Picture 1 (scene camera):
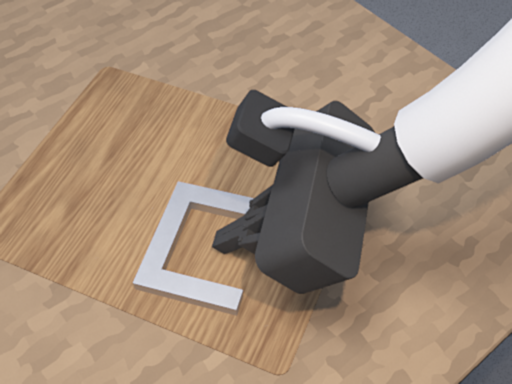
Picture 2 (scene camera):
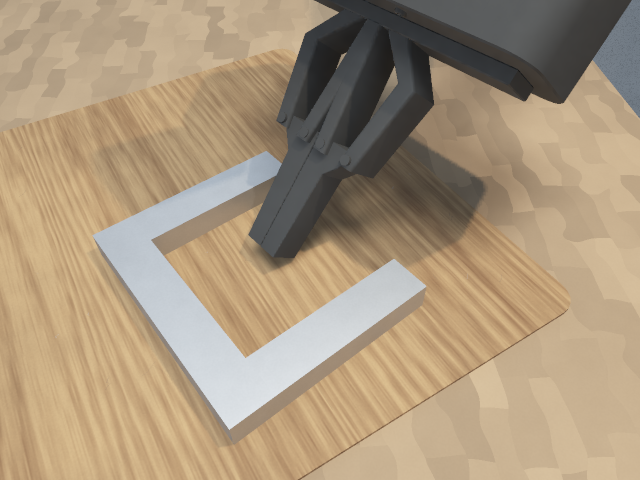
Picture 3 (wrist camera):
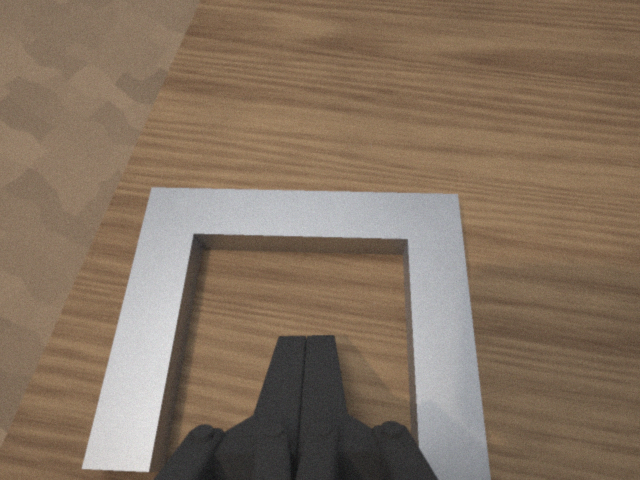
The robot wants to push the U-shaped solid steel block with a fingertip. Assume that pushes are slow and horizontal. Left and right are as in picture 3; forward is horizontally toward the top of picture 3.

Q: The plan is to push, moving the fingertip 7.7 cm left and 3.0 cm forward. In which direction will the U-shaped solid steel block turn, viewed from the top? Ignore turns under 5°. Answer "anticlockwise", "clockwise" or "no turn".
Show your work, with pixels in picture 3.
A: The push goes from (307, 357) to (98, 276).
In picture 3, it goes mostly left.
The center of mass is at (297, 289).
The push's line passes below the center of mass.
Pushing left, below the center of mass, turns it clockwise.
Answer: clockwise
